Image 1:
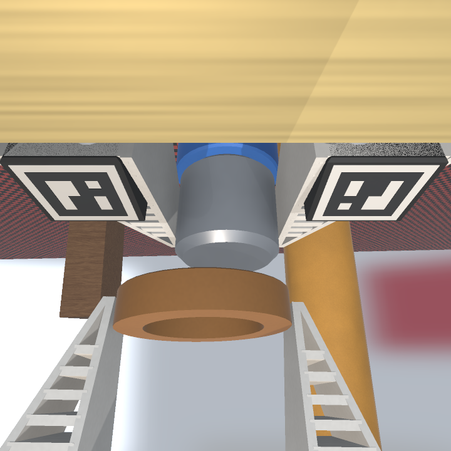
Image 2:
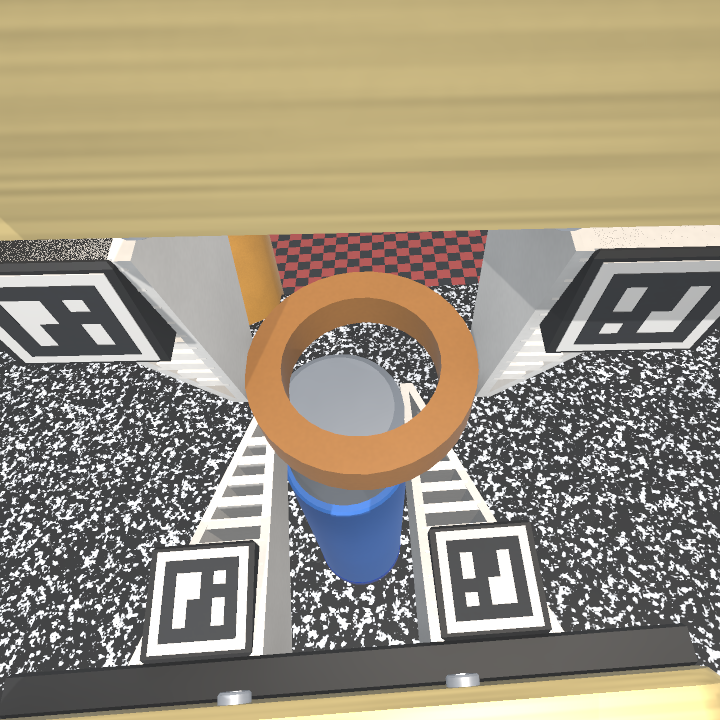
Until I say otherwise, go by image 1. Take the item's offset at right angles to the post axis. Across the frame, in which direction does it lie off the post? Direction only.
left
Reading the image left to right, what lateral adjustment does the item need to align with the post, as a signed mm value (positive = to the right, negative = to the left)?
+5.3 mm
